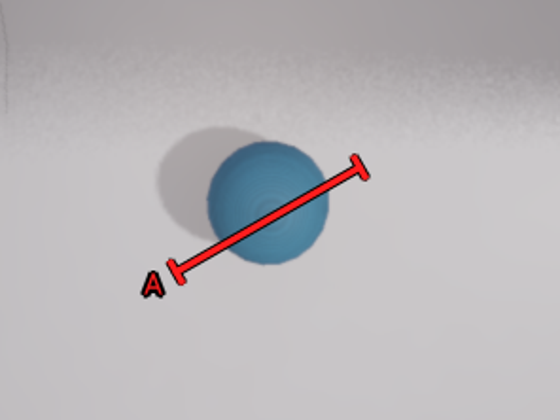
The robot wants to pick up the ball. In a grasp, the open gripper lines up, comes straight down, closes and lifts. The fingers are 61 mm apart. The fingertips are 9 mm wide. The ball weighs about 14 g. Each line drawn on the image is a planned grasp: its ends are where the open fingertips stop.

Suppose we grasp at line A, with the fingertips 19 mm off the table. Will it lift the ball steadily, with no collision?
Yes
